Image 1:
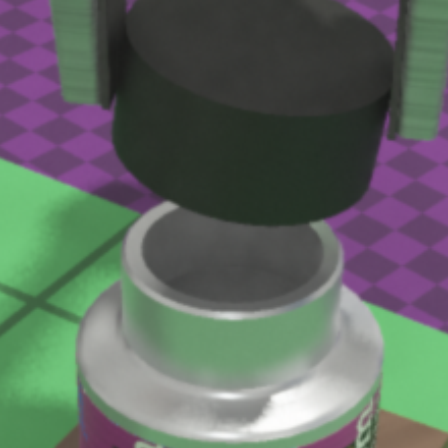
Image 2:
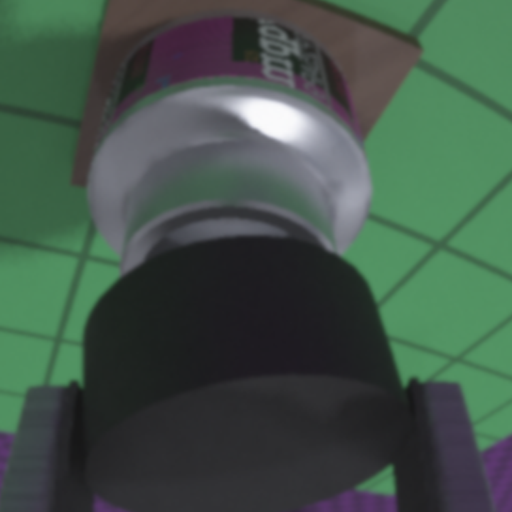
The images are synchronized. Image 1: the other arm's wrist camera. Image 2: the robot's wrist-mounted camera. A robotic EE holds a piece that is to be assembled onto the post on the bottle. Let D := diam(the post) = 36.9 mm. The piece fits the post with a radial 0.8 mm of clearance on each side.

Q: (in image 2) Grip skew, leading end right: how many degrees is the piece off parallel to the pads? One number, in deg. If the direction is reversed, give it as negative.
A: -8

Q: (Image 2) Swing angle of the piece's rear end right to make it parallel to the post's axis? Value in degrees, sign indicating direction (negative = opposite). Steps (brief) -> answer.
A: Leading end at (231, 339)
20 mm back along its center line: (252, 464)
If it were straight, that would be at (231, 467)
The difference has a component of 20.7 px right
At about 7.73 px/mm, that's 20.7 / 7.73 = 2.7 mm
Its rear end leans asin(2.7 / 20) = 8° that way, so its leading end points left
So: -8

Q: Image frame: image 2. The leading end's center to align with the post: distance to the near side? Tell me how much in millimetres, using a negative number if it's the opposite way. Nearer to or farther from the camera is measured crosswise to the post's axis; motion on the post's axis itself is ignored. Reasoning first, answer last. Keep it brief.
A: Image 2: leading end at (231, 339), post at (229, 283)
Image 1: leading end at (243, 150), post at (232, 248)
Let g be the gap along the axis, d the offset away from image 2's camera, and s the offset to the right in image 2
s ≈ 0.3 mm
In image 2 it looks 8.1 mm out along the axis: 0.77 g + 0.64 d = 8.1
In image 1 it looks 15.9 mm out along the axis: 0.82 g - 0.56 d - 0.09 s = 15.9
Solving: g = 15.4 mm, d = -5.9 mm
So: -5.9

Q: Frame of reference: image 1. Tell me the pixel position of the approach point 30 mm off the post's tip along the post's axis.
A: (236, 88)

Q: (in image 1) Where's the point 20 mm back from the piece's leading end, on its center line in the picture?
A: (263, 42)

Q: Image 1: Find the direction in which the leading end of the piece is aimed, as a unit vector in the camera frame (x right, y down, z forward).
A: [-0.19, 0.76, 0.62]

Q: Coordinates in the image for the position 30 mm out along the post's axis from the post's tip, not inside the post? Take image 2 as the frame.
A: (228, 447)

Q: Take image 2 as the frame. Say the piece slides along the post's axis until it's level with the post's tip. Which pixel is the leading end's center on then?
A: (231, 260)

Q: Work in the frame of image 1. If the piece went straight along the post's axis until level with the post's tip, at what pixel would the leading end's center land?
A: (241, 229)
